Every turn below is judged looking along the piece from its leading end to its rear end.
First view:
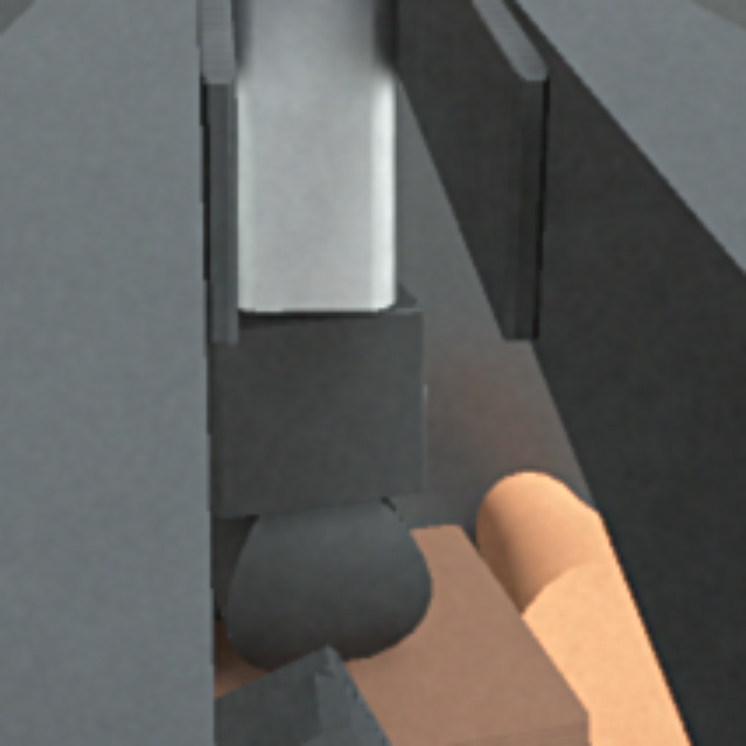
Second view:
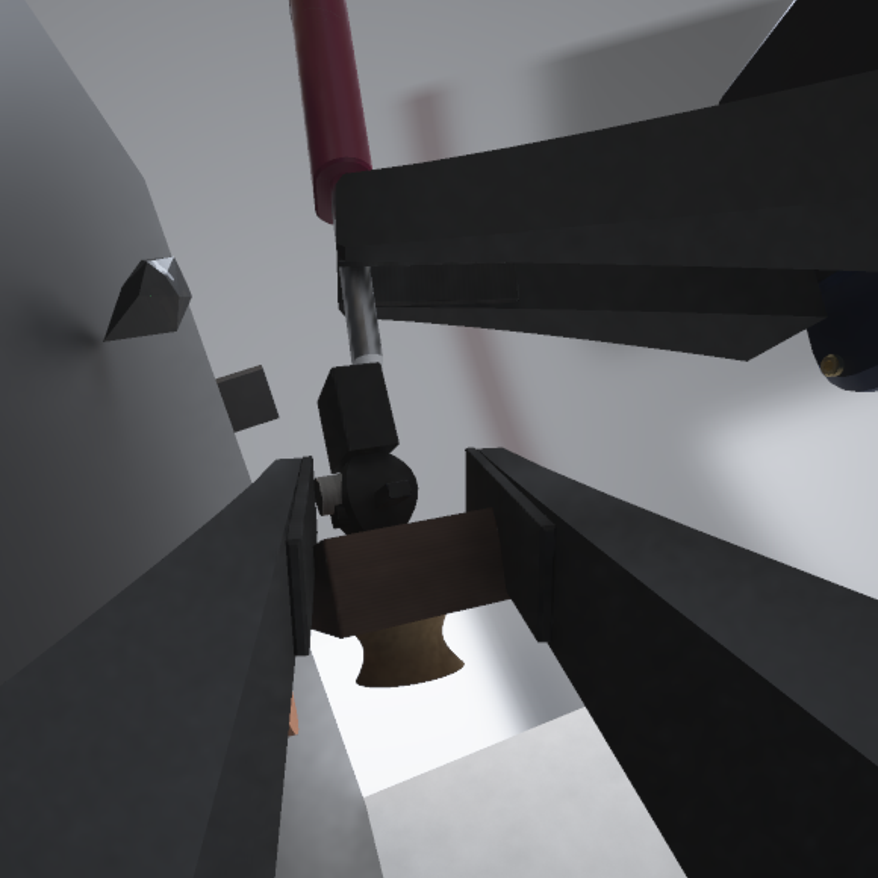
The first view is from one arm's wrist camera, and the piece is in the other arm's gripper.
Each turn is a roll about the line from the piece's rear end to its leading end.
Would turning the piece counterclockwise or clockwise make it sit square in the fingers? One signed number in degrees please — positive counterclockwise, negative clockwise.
-11
